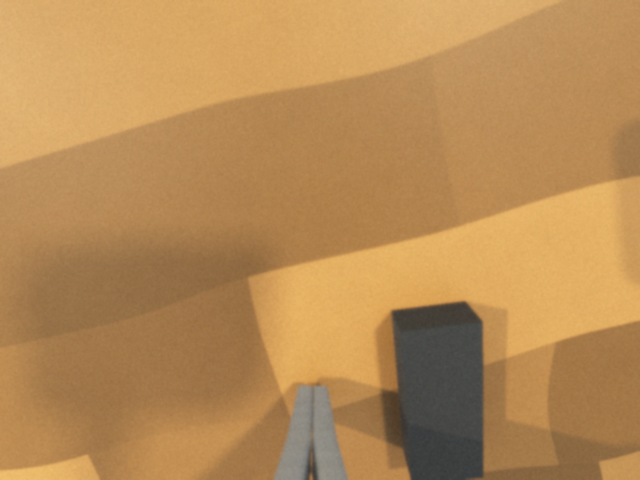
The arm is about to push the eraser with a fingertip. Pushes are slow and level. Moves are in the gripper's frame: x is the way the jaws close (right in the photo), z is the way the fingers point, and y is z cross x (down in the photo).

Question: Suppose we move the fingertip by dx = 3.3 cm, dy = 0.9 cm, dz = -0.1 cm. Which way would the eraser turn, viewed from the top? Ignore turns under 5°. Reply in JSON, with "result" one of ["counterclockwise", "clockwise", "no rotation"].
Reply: {"result": "counterclockwise"}

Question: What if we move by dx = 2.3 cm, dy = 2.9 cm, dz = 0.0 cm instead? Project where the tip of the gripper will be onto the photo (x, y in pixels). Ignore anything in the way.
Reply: (382, 472)
